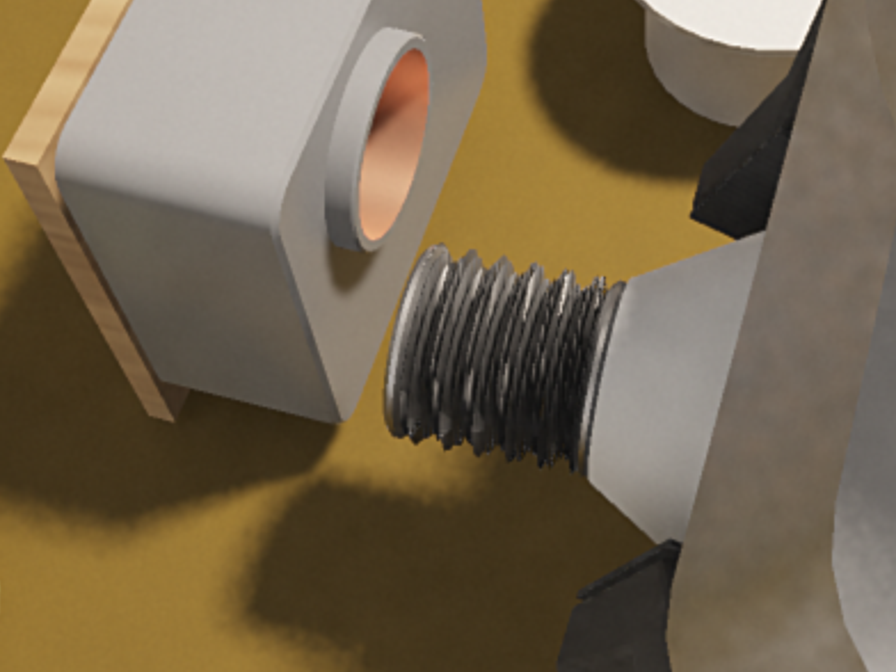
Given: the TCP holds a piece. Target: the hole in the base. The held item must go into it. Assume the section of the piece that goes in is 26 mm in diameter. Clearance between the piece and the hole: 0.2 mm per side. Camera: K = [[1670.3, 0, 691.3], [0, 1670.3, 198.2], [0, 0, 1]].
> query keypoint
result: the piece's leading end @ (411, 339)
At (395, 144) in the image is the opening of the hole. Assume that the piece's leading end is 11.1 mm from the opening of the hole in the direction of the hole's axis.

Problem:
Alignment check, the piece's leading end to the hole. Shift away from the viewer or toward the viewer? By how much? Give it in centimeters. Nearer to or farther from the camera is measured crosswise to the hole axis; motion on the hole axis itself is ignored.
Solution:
Away, 1.02 cm

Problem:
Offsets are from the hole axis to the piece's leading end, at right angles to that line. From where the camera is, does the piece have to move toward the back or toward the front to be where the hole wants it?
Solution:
back

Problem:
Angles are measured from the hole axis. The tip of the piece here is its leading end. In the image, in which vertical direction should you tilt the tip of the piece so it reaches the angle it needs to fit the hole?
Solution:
Up

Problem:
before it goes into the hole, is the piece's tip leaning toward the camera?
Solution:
yes

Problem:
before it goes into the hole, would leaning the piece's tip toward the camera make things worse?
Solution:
yes

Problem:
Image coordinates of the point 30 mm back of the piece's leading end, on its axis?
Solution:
(642, 385)

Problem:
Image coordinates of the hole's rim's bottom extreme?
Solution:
(371, 239)

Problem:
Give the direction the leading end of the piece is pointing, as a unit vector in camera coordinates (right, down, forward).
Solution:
[-0.98, -0.19, 0.07]

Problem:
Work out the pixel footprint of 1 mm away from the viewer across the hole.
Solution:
2.1

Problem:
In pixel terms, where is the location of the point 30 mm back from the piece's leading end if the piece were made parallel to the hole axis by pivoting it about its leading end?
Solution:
(639, 395)

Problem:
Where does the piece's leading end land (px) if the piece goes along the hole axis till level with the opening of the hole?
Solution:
(328, 319)

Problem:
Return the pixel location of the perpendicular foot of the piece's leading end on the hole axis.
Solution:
(474, 162)
